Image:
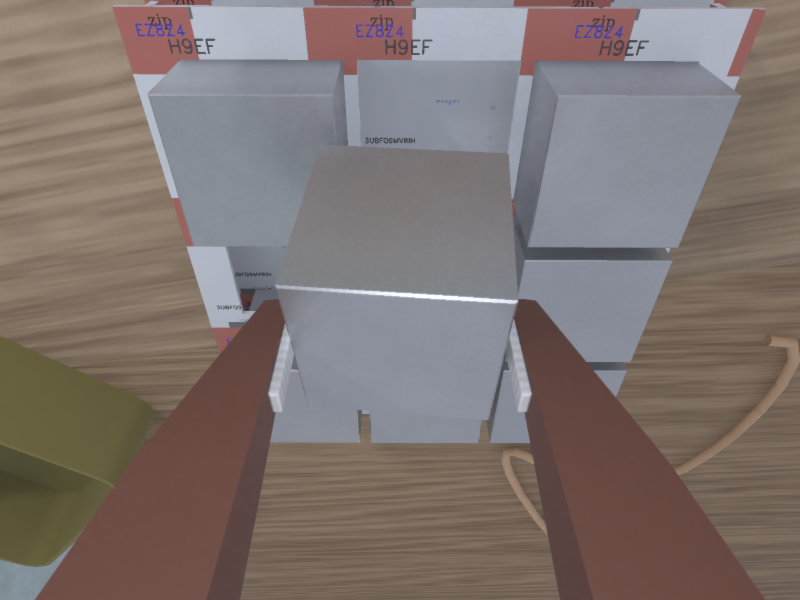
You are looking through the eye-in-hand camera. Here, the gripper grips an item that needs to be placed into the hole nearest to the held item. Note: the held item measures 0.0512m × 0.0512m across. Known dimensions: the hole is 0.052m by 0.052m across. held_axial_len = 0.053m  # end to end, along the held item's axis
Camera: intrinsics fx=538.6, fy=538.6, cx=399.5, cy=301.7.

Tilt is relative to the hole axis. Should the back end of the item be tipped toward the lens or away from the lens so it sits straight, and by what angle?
Toward the lens, 8°
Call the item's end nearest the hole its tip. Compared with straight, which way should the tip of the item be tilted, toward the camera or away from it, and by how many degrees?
Away from the camera, 8°
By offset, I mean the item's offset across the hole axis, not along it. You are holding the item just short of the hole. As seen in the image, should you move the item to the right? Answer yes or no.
Yes
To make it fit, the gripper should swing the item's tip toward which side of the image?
Left
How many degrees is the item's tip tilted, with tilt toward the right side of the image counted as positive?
6°
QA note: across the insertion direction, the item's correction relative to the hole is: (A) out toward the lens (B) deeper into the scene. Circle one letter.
A
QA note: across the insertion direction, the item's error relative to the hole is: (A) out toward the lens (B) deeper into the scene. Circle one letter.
B
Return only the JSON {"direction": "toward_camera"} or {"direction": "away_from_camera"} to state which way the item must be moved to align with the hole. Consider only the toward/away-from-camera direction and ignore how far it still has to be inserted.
{"direction": "toward_camera"}
